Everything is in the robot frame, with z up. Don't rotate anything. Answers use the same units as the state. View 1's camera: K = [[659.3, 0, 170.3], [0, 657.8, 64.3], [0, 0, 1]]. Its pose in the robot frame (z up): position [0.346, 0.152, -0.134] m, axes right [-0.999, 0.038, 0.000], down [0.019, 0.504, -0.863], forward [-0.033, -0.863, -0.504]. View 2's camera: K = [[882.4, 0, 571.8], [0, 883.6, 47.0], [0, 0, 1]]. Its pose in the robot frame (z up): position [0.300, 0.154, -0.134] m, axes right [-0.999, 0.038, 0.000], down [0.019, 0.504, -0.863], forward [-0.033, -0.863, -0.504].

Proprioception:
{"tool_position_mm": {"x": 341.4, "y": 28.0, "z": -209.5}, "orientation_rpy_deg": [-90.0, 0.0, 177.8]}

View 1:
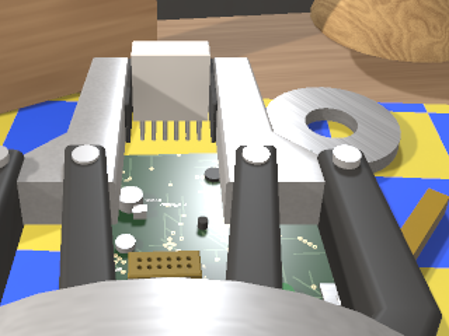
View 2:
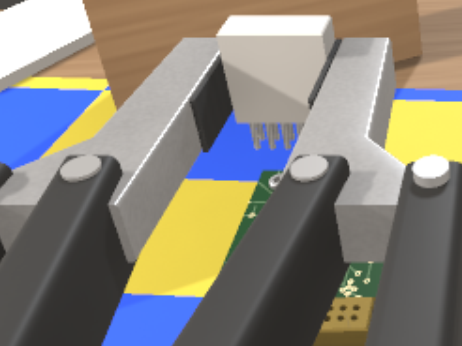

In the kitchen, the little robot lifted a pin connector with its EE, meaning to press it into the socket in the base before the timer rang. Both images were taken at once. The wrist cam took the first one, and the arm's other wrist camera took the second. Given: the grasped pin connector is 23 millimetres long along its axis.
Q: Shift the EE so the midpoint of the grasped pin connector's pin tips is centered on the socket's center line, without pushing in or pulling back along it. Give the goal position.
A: {"x": 343.0, "y": 28.0, "z": -209.5}
